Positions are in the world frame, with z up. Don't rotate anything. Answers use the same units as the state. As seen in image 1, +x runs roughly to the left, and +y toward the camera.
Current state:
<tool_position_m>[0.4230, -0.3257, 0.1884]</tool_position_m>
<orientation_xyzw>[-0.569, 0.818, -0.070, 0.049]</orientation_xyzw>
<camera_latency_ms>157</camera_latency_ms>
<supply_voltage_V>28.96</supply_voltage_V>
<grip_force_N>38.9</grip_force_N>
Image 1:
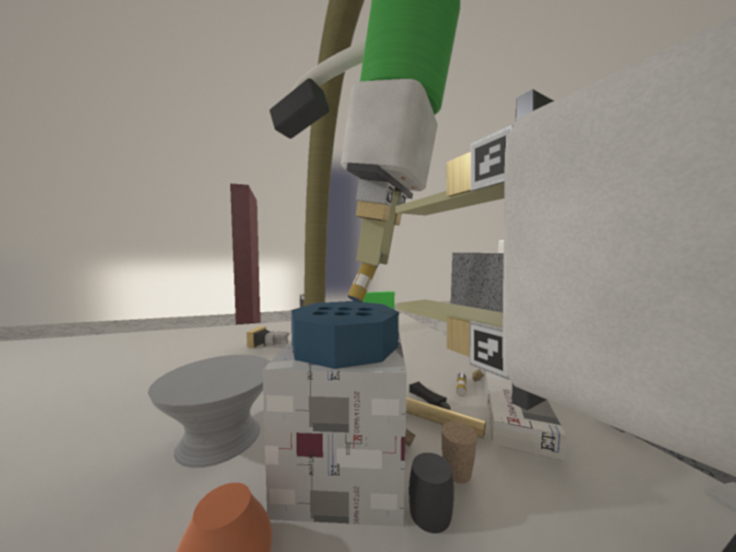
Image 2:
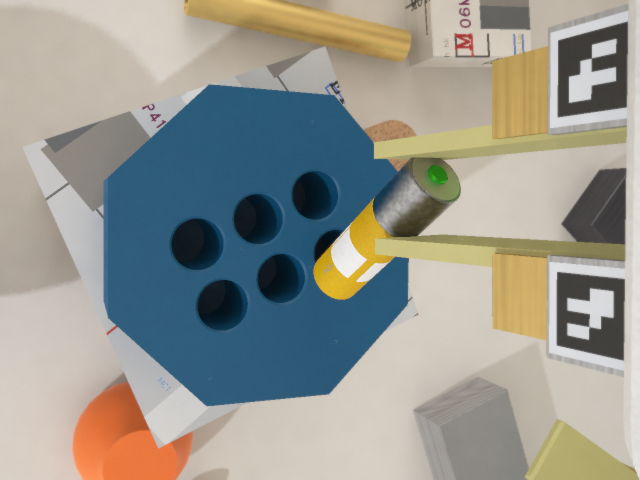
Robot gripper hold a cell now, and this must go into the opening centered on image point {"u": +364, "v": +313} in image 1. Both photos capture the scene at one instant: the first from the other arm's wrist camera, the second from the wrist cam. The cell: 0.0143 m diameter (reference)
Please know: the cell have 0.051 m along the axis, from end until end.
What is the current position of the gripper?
[0.4230, -0.3257, 0.1884]
